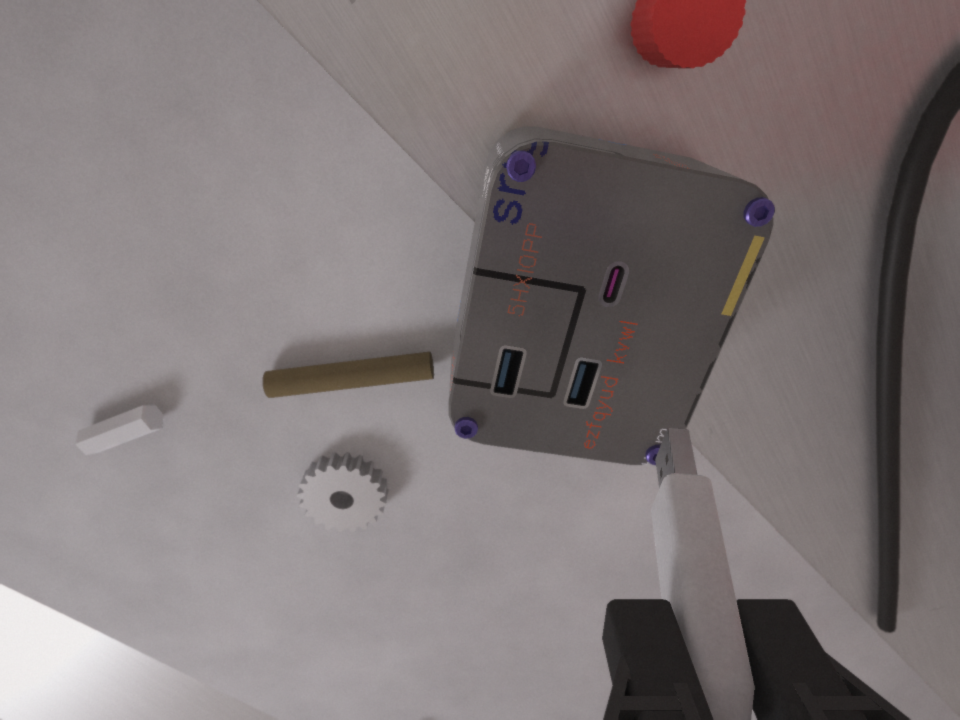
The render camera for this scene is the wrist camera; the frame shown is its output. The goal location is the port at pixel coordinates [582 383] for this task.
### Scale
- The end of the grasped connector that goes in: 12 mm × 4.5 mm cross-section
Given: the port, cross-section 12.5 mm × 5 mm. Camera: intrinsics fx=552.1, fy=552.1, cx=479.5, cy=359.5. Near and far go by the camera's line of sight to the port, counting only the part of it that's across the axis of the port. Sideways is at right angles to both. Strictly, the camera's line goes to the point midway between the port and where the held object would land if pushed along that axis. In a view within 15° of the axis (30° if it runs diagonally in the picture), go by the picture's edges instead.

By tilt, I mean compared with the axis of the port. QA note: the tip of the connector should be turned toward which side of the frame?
Left
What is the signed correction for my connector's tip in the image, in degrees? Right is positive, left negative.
-14°
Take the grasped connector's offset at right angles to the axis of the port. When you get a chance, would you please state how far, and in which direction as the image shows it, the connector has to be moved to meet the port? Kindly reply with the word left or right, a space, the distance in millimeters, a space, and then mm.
left 12.8 mm
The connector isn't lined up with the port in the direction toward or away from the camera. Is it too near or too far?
Too far
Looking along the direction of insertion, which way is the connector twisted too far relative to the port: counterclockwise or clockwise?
counterclockwise
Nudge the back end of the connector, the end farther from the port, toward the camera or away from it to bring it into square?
Toward the camera
